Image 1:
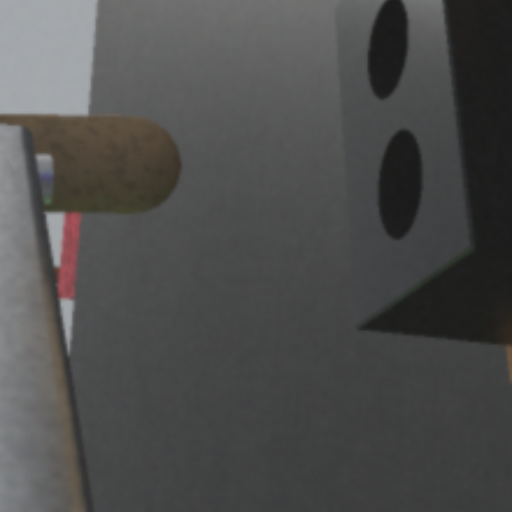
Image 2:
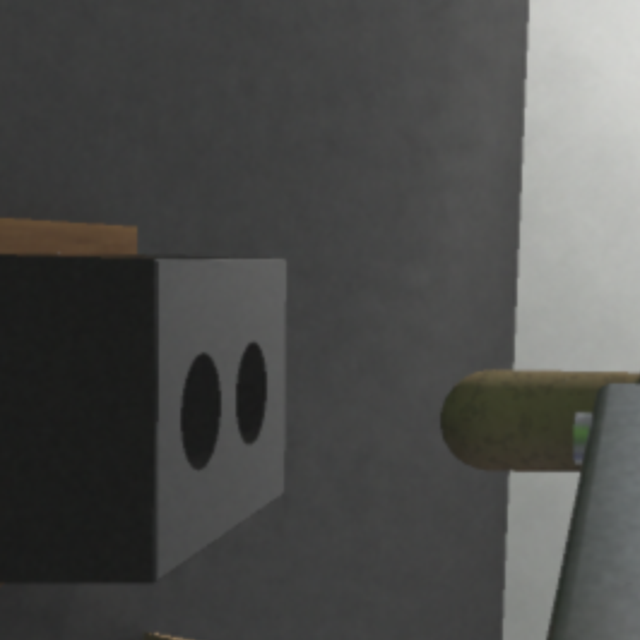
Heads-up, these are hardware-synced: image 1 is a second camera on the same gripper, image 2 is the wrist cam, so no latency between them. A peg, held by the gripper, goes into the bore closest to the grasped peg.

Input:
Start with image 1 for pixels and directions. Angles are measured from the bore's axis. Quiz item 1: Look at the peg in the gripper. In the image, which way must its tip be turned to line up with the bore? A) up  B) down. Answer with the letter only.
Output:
B
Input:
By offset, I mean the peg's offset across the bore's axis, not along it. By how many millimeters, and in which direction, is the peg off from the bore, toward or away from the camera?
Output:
0.7 mm toward the camera
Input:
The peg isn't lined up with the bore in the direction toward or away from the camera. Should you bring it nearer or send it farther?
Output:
Farther
